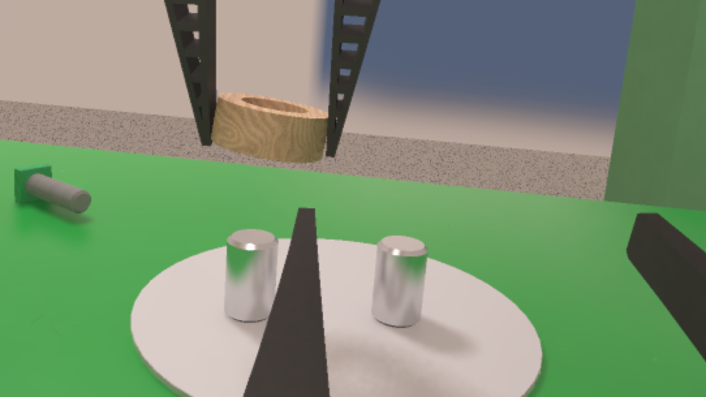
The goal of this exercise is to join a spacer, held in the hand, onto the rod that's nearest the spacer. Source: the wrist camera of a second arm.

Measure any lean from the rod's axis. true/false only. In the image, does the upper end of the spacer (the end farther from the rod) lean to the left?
false
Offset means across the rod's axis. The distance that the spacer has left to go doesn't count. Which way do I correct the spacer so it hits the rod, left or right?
left
